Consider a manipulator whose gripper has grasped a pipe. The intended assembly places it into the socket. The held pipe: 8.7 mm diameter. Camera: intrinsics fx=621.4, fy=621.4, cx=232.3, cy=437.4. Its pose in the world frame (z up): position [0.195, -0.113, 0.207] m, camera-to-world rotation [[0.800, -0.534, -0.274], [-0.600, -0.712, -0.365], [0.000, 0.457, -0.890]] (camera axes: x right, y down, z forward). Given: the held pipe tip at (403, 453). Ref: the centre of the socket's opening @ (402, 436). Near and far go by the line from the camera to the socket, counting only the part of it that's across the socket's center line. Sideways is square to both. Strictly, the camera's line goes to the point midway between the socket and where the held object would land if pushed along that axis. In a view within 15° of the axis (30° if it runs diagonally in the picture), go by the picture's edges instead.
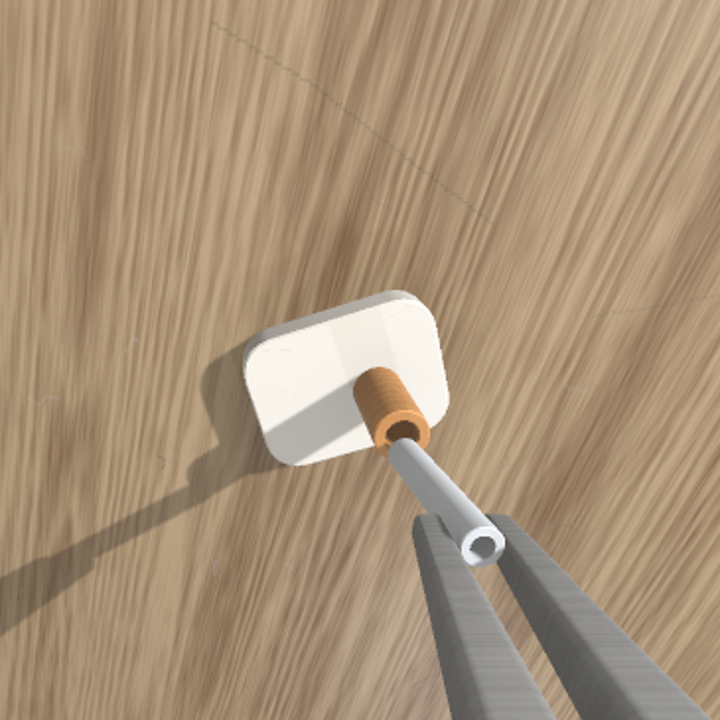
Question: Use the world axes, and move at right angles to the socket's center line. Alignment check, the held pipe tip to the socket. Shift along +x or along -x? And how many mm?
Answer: +x, 2.1 mm
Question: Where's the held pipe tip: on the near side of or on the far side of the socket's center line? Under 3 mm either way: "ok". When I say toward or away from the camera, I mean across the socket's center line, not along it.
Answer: Far side
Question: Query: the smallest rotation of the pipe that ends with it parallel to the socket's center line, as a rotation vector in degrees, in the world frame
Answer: [6, -6, 0]
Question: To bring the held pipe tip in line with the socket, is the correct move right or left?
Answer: Right
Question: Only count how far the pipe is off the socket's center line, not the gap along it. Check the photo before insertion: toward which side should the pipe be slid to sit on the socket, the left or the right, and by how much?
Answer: The right, 1.7 mm
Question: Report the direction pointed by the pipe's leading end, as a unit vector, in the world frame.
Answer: [-0.11, -0.10, -0.99]
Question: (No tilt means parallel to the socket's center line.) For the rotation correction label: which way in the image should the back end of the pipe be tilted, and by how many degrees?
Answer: Left, 5.7°
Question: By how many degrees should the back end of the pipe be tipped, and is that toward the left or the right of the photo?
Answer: 5.7°, toward the left.
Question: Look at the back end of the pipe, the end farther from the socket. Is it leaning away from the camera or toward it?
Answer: Toward it
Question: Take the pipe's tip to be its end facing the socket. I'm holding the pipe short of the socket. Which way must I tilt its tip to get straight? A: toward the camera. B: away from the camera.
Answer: A
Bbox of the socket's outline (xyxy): [385, 421, 418, 451]
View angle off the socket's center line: 30.8 degrees
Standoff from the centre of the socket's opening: 2.1 mm
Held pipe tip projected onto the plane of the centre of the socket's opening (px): (401, 449)
